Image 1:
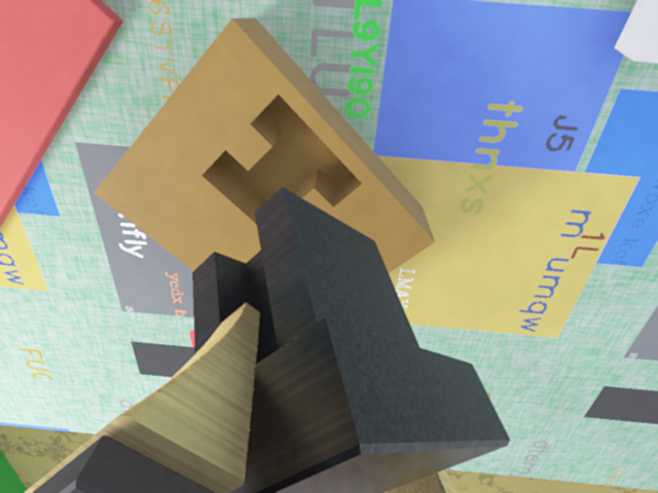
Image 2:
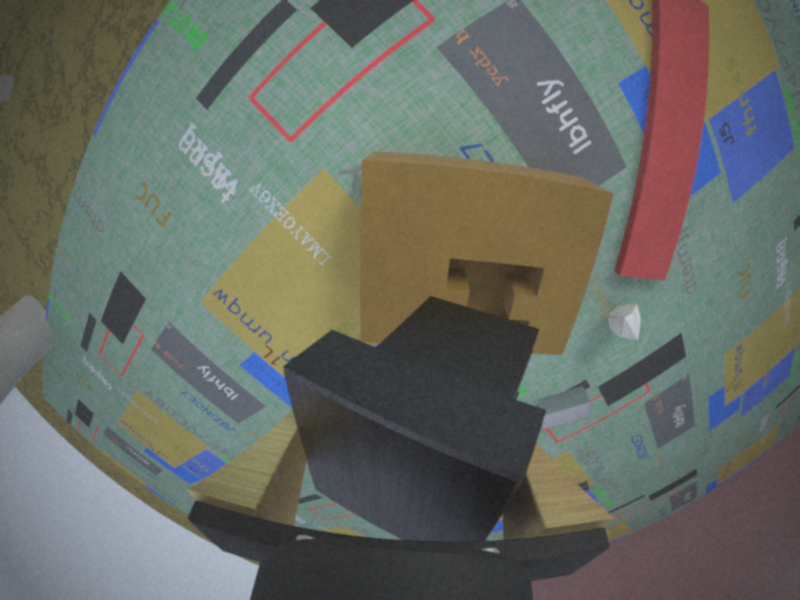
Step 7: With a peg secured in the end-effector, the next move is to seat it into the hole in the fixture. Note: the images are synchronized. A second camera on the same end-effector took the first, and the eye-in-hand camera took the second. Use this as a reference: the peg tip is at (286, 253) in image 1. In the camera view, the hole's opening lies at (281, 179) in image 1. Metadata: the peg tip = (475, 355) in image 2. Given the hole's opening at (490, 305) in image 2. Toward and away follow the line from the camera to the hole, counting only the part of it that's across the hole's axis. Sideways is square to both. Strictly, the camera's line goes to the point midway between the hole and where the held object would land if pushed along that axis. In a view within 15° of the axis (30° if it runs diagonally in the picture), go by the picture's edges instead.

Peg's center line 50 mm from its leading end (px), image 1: (322, 410)
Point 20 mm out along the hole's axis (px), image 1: (271, 200)
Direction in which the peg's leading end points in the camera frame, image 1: [-0.24, -0.75, 0.61]
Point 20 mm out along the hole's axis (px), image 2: (496, 328)
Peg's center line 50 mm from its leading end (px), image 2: (415, 447)
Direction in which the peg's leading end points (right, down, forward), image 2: [0.50, -0.41, 0.76]
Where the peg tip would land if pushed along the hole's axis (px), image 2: (466, 302)
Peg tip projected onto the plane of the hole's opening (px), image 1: (301, 201)
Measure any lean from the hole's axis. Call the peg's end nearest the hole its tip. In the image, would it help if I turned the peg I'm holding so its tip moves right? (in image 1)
Yes
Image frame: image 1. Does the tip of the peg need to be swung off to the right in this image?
Yes.
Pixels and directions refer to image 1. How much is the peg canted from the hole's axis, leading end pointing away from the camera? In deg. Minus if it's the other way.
-13
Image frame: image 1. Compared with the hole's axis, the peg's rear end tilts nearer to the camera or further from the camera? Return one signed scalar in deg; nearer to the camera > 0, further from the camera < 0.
-13
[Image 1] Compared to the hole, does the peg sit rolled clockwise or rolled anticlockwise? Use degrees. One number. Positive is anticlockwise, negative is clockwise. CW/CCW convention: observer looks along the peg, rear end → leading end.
2
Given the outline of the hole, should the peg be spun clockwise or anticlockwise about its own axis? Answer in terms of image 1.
Clockwise
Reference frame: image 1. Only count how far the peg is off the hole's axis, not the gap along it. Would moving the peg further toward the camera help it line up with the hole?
Yes
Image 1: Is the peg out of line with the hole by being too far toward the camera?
No
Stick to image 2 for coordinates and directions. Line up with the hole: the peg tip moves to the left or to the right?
Right
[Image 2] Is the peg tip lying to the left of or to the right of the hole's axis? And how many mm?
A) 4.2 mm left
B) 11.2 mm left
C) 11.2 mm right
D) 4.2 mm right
B
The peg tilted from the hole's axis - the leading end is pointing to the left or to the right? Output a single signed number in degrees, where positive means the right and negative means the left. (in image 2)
24
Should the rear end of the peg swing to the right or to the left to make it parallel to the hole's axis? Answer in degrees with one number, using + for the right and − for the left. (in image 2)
24
